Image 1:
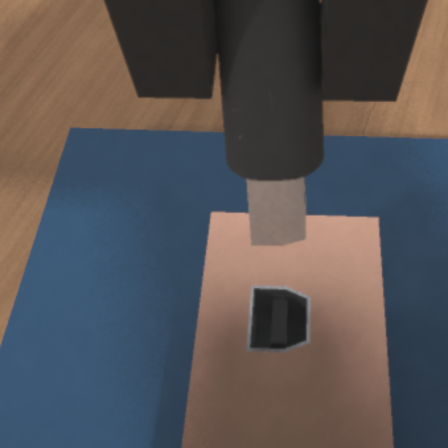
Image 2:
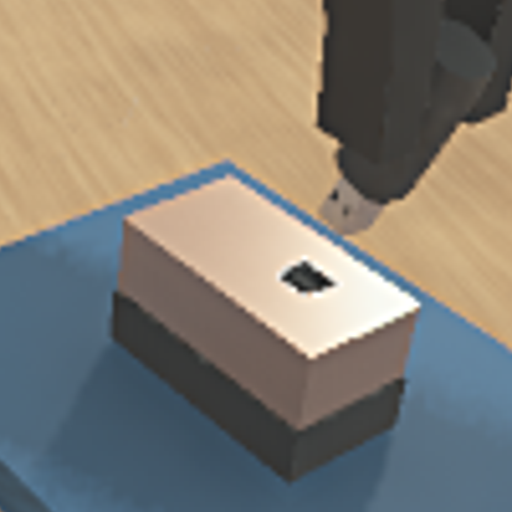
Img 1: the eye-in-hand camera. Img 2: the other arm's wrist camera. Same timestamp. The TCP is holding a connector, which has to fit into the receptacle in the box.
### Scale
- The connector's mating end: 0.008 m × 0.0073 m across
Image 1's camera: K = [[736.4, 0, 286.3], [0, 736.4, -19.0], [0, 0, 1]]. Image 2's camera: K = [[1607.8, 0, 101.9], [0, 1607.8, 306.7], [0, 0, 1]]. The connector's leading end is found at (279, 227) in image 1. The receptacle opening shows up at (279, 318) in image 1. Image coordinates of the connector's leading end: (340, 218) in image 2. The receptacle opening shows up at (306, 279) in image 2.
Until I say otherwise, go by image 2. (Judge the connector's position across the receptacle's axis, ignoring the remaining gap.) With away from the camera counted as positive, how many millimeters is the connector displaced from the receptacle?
-3.2 mm
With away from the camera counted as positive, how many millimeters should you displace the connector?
3.2 mm
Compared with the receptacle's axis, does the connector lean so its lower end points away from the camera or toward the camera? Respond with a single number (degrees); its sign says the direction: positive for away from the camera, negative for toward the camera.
+11
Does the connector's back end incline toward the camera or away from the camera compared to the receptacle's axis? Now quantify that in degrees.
toward, 11°
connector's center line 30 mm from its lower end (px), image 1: (269, 27)
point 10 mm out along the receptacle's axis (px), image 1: (279, 284)
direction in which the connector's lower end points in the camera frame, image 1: [0.04, 0.94, 0.34]
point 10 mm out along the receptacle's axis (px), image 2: (314, 233)
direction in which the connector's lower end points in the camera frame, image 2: [-0.32, 0.59, 0.74]
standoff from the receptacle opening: 16.2 mm
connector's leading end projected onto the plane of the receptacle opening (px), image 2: (326, 292)
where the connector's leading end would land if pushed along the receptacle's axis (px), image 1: (280, 284)
